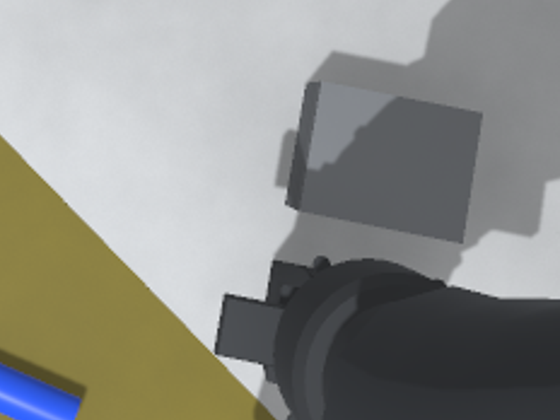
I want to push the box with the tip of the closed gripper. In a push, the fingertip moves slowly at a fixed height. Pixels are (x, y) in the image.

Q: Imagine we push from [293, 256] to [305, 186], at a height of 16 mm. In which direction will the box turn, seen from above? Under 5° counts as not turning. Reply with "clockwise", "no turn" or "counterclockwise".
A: clockwise

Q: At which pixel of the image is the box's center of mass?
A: [381, 160]

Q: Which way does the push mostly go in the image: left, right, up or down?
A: up
